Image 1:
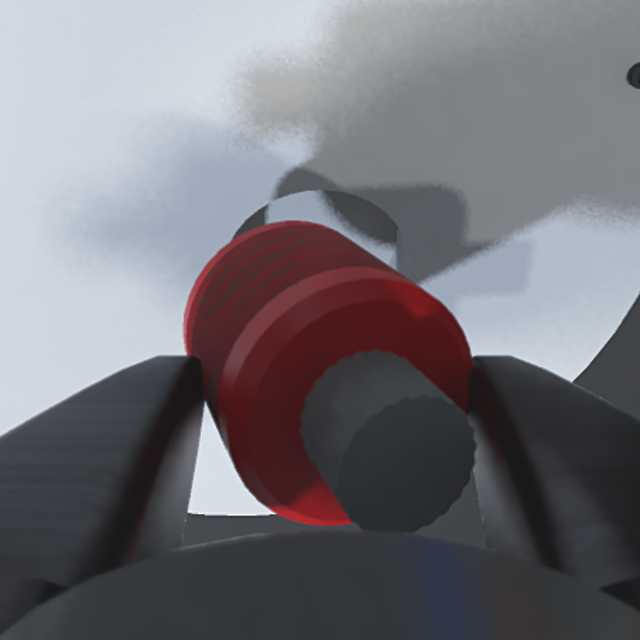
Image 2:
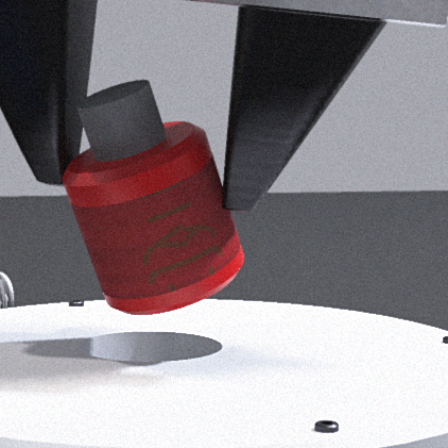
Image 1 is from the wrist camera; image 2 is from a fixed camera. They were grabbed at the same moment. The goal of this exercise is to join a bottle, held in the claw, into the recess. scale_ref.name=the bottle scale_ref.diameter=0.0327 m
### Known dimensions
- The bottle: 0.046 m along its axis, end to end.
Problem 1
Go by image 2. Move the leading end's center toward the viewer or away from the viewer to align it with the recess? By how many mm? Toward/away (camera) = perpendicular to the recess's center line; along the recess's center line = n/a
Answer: 3.7 mm away

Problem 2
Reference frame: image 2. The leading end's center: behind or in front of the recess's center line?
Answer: In front

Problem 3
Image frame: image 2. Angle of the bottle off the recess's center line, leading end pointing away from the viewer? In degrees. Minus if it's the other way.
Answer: 12

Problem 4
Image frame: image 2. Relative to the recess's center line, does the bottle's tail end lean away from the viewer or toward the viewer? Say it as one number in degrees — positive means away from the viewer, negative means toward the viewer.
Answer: -12

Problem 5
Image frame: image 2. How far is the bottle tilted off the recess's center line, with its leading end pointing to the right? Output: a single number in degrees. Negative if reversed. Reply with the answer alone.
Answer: 18

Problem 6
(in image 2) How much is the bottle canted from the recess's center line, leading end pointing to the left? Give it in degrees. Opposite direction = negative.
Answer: -18
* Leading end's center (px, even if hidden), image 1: (282, 316)
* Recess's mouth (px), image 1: (317, 272)
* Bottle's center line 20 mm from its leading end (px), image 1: (325, 367)
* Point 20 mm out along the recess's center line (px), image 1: (328, 344)
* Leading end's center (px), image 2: (177, 285)
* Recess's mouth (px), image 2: (149, 345)
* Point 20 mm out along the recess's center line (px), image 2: (149, 259)
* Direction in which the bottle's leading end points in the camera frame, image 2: [0.30, 0.87, 0.38]
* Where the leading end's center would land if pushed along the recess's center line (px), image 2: (176, 348)
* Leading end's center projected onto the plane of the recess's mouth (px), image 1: (278, 265)

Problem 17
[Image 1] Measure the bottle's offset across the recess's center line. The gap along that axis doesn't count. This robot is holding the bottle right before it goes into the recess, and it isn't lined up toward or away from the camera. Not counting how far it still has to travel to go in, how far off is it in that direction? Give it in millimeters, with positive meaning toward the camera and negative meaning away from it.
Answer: +2.7 mm

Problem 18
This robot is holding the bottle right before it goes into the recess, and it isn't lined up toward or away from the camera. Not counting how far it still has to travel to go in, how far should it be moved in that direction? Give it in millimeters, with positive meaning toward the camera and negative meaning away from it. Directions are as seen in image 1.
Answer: -2.7 mm

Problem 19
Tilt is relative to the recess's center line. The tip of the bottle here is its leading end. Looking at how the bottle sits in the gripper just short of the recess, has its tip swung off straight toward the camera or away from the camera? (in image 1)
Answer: Its tip has swung 15° away from the camera.

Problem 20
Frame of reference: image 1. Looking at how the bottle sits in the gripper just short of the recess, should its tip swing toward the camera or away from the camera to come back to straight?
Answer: Its tip should swing 15° toward the camera.
